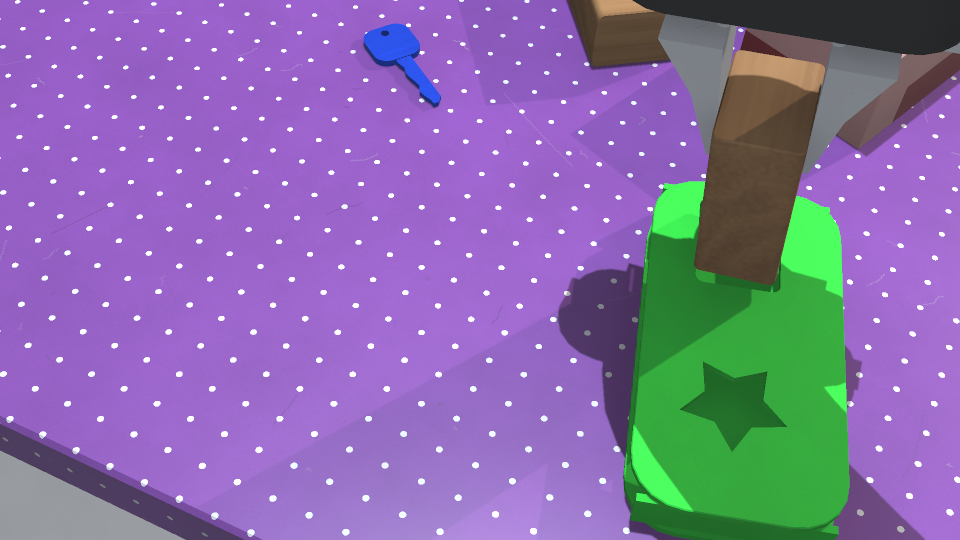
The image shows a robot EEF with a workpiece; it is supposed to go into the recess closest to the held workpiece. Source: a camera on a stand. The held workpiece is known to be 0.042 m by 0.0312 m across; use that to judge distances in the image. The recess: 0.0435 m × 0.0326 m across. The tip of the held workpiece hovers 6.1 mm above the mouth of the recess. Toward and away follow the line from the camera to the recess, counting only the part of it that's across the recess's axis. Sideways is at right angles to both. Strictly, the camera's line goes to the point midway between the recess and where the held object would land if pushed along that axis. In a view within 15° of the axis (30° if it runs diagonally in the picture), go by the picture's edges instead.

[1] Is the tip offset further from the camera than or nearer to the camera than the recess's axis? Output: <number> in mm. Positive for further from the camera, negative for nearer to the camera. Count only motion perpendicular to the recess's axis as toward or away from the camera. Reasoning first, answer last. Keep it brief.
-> Tip at [743, 234], recess at [739, 244]
Gap along the axis ≈ 6.1 mm
Pushed straight in, it lands at [740, 244]
Its miss has a component of 0.4 px nearer to the camera
Scale that way ≈ 1.89 px/mm
Offset = 0.4 / 1.89 = 0.2 mm
Answer: -0.2
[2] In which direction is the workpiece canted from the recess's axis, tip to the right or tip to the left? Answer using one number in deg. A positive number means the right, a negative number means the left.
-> 5
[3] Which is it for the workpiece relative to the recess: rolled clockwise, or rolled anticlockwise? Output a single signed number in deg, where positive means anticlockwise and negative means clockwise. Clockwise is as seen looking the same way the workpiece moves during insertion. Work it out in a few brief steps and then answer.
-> Across its tip, its midline runs from [705, 226] to [782, 242]
Matched to the recess, that would run from [704, 231] to [782, 238]
So it's rolled about 9° clockwise
Answer: -9
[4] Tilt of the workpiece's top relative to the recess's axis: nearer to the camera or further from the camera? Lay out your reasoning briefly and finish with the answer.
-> Tip at [743, 234]
50 mm back along its center line: [759, 152]
If it were straight, that would be at [774, 144]
The difference has a component of 11.3 px nearer to the camera
At about 1.96 px/mm, that's 11.3 / 1.96 = 5.8 mm
Its top leans asin(5.8 / 50) = 7° that way, so its tip points further from the camera
Answer: nearer
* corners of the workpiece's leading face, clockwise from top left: [716, 187], [791, 202], [772, 285], [694, 268]
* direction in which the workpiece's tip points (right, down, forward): [0.08, 0.55, 0.83]
